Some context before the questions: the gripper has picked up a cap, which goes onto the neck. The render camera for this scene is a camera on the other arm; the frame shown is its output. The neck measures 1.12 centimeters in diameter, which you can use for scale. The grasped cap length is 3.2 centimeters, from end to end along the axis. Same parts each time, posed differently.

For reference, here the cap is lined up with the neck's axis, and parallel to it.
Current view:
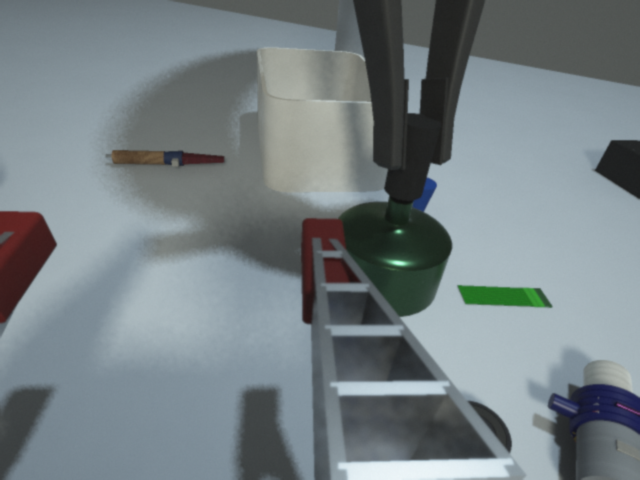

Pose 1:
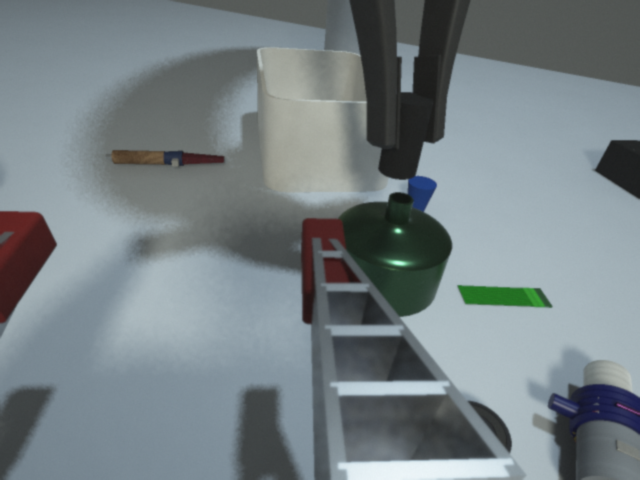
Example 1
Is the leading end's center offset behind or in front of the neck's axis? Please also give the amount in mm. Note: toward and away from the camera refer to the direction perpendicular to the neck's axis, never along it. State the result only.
5.0 mm behind
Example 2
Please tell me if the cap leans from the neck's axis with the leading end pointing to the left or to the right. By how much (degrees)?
1 degree right
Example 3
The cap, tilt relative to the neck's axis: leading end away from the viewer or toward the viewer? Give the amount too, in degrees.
1 degree away
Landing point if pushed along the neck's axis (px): (392, 190)

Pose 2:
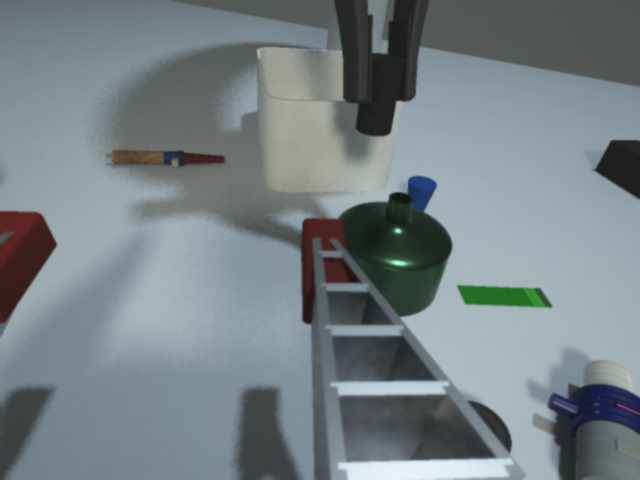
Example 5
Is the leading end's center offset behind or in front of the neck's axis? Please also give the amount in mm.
24.6 mm behind
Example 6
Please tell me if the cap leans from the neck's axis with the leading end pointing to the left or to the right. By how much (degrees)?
1 degree right
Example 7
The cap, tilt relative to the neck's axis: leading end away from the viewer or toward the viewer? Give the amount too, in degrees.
0 degrees
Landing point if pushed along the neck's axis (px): (366, 167)

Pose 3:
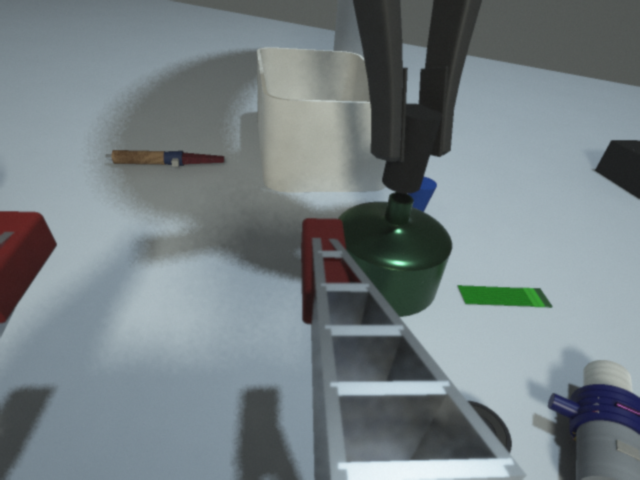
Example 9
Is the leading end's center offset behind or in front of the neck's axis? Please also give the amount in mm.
1.6 mm in front
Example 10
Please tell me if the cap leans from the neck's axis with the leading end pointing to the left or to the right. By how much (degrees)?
1 degree left
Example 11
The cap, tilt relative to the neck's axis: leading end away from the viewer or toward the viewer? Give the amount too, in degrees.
2 degrees away
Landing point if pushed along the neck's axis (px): (397, 199)

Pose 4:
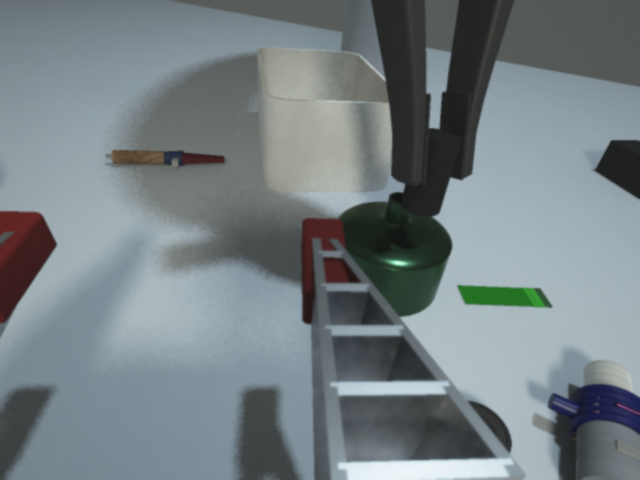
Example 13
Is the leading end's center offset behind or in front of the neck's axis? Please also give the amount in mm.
6.7 mm in front
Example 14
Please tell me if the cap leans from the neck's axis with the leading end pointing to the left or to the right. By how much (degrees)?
0 degrees
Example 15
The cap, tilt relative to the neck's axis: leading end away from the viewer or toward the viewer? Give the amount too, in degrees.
6 degrees toward
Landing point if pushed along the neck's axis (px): (419, 209)

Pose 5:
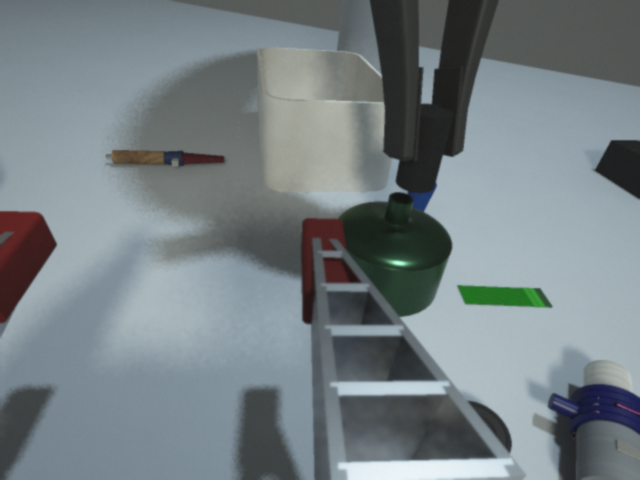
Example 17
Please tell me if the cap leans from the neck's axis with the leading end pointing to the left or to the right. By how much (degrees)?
1 degree right
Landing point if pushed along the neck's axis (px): (410, 199)

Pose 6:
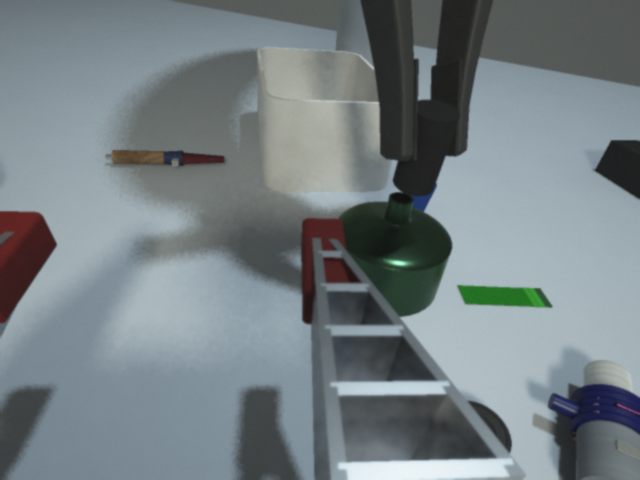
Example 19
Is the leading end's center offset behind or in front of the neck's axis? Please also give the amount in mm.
10.0 mm in front
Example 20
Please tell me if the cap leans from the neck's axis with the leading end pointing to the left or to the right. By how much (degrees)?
3 degrees left
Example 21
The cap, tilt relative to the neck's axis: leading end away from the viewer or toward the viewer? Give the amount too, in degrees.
7 degrees away
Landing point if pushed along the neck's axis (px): (406, 210)

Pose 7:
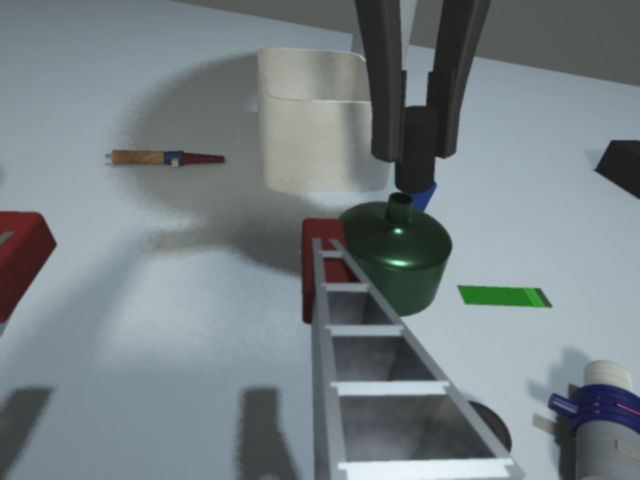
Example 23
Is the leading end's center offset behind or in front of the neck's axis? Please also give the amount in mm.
2.9 mm behind
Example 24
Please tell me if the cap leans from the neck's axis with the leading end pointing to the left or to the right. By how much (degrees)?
11 degrees right
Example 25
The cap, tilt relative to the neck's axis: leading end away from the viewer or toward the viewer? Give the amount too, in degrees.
8 degrees away
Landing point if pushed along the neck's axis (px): (410, 196)
